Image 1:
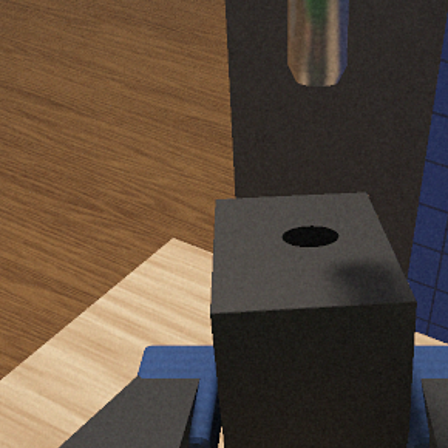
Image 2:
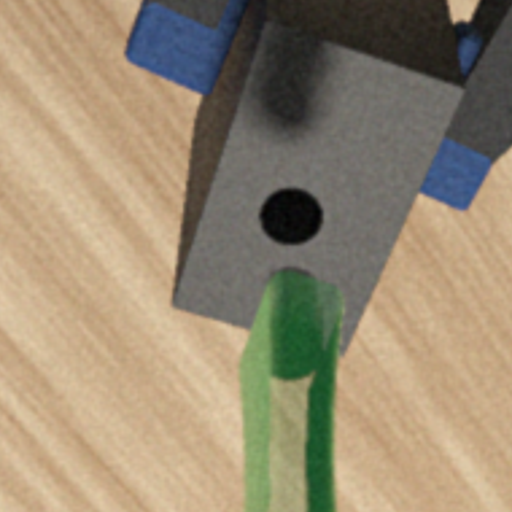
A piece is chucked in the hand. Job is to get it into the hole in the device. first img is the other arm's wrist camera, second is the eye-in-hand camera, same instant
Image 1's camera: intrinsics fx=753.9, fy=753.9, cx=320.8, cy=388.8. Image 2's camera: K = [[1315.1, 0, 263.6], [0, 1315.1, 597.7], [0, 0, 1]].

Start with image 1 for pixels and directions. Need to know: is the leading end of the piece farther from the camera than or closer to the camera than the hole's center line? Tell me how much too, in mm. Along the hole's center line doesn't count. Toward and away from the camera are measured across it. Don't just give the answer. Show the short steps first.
Image 1: tip at (317, 80), hole at (310, 236)
Image 2: tip at (290, 288), hole at (291, 217)
Let g be the gap along the axis, d the offset away from image 1's camera, and s the offset to the right in image 1
s ≈ 1.1 mm
In image 1 it looks 15.7 mm out along the axis: 0.93 g + 0.37 d = 15.7
In image 2 it looks 6.4 mm out along the axis: 0.49 g + 0.8 d - 0.35 s = 6.4
Solving: g = 17.9 mm, d = -2.5 mm
So: Closer, 2.5 mm

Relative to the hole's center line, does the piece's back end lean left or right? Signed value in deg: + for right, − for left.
2

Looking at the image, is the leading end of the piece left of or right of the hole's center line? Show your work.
Tip at (317, 80), hole at (310, 236)
Gap along the axis ≈ 17.9 mm
Pushed straight in, it lands at (319, 244)
Its miss has a component of 9.2 px right
Scale that way ≈ 8.51 px/mm
Offset = 9.2 / 8.51 = 1.1 mm
So: Right

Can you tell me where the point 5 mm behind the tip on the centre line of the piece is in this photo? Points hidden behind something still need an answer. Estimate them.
(317, 27)

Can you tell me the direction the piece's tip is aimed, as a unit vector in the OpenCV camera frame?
[-0.02, 0.80, 0.60]

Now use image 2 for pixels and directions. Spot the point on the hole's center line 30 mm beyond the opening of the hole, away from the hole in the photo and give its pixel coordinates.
(289, 389)

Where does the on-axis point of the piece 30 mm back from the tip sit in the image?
(288, 477)

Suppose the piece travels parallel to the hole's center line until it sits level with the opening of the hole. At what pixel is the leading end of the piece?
(291, 193)

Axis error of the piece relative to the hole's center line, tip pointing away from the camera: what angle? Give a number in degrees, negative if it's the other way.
4

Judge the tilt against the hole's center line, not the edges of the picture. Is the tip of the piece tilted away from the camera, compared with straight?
Yes
